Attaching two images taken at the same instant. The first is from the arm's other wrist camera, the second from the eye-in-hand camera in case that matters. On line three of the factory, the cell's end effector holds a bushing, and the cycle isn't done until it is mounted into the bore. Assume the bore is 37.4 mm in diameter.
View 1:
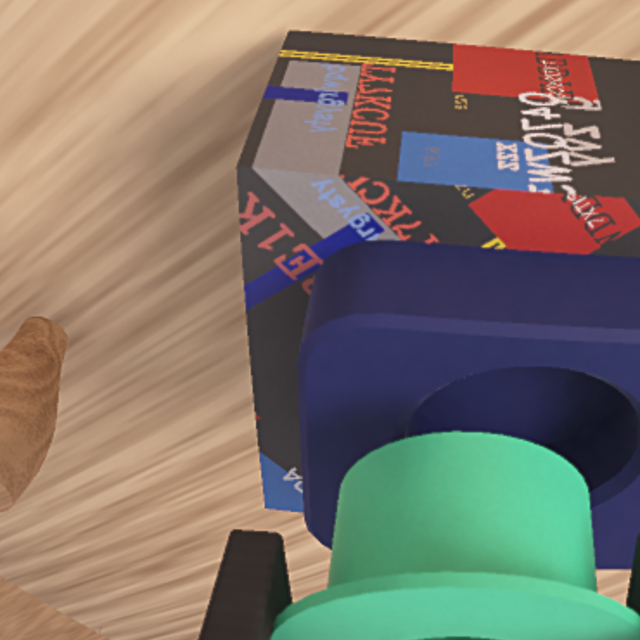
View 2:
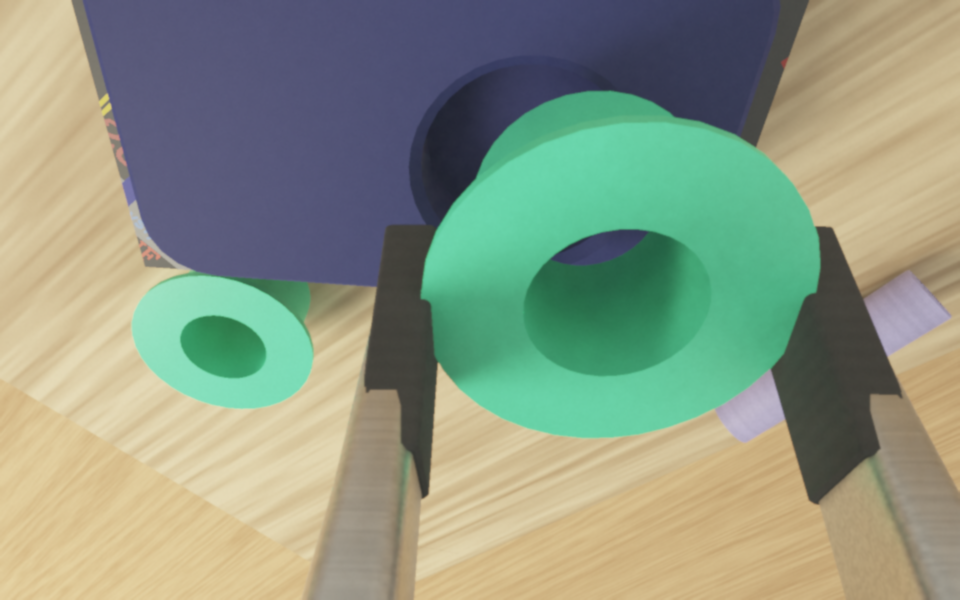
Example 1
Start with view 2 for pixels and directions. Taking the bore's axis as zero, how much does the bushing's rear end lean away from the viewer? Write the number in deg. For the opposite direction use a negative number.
0

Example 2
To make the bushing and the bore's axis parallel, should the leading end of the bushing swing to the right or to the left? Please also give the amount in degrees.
right, 1°

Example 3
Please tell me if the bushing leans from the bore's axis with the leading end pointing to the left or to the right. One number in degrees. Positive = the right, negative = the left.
-1
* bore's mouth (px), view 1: (523, 453)
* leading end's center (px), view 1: (464, 507)
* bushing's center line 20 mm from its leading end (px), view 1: (461, 625)
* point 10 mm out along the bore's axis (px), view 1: (526, 505)
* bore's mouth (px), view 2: (527, 176)
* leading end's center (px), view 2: (587, 204)
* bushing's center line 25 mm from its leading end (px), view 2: (613, 297)
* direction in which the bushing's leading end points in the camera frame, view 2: [0.00, -0.61, 0.79]
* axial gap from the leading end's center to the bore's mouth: 10.2 mm
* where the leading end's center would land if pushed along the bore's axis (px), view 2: (580, 175)
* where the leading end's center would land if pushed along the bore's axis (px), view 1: (464, 454)

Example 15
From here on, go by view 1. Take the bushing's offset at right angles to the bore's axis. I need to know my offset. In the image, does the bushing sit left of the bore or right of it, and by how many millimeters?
Left of it, 9.3 mm

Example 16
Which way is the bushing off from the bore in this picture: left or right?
left

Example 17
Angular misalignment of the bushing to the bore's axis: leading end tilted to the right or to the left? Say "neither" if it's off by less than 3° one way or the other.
neither
